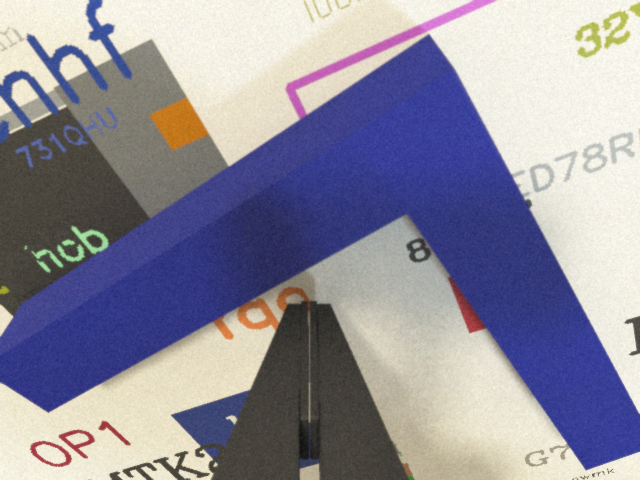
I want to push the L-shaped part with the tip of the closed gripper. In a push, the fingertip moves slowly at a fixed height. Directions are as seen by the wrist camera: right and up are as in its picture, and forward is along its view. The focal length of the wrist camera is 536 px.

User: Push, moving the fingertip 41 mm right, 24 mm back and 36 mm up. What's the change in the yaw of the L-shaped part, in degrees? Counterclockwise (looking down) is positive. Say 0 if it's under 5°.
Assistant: 0
